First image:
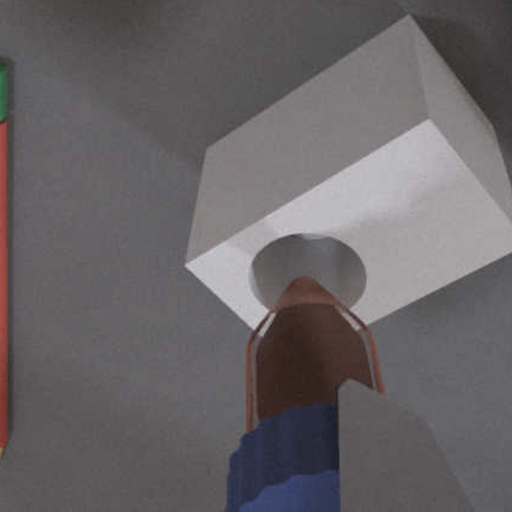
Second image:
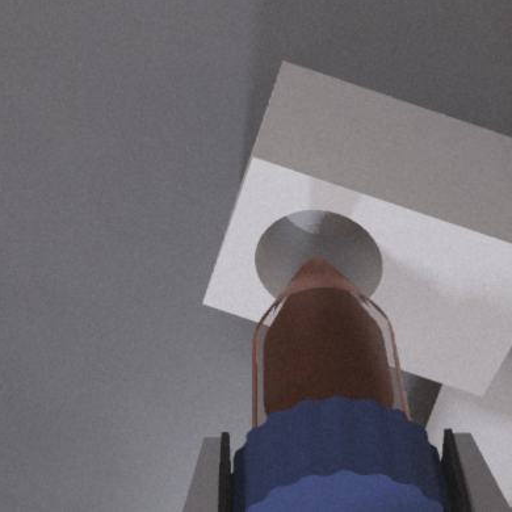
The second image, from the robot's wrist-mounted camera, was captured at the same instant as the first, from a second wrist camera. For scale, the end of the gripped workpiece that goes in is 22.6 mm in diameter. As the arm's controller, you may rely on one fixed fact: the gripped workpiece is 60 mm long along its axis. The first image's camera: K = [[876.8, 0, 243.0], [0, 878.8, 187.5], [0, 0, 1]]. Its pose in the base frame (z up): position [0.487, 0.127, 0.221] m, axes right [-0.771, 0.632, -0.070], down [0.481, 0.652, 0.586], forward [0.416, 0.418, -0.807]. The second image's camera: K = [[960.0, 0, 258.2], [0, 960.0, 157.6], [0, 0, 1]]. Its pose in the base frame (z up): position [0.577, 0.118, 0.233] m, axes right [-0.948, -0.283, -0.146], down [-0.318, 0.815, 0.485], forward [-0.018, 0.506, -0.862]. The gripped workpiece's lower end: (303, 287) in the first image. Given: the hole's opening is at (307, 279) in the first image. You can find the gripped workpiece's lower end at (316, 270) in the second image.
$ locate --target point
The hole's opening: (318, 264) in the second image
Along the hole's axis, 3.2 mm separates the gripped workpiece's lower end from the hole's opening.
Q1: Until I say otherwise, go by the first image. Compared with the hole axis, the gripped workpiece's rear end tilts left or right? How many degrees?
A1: right, 4°

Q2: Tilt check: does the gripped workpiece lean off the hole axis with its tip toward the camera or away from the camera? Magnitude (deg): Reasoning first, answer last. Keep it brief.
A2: If it were straight, the gripped workpiece would be seen about 42° from end-on
It's seen about 35° from end-on
Its rear end leans 42 - 35 = 7° toward the camera, so its tip points away from the camera
So: away, 7°

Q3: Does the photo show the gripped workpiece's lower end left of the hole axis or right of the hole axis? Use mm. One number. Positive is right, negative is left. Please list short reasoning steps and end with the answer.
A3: Tip at (303, 287), hole at (307, 279)
Gap along the axis ≈ 3.2 mm
Pushed straight in, it lands at (303, 277)
Its miss has a component of 3.7 px left
Scale that way ≈ 5.08 px/mm
Offset = 3.7 / 5.08 = 0.7 mm
So: -0.7

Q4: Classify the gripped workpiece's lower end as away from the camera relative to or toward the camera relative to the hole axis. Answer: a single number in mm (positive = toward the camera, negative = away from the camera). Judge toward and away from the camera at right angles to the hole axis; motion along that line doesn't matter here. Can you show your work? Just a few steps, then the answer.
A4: The first image: tip at (303, 287), hole at (307, 279)
The second image: tip at (316, 270), hole at (318, 264)
Let g be the gap along the axis, d the offset away from the first image's camera, and s the offset to the right in the first image
s ≈ -0.7 mm
In the first image it looks 1.7 mm out along the axis: 0.67 g + 0.75 d = 1.7
In the second image it looks -0.1 mm across the axis (right is positive): -0.75 d + 0.66 s = -0.1
Solving: g = 3.1 mm, d = -0.5 mm
So: 0.5
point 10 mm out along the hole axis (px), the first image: (306, 314)
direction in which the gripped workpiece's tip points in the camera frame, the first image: [0.00, -0.48, 0.88]
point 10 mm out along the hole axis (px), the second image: (312, 298)
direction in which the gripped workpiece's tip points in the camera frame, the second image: [0.00, -0.48, 0.88]
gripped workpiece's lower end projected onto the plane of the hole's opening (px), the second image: (318, 260)

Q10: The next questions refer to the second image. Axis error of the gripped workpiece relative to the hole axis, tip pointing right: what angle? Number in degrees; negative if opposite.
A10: -8

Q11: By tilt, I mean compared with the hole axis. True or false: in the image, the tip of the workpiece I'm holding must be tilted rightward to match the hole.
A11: True
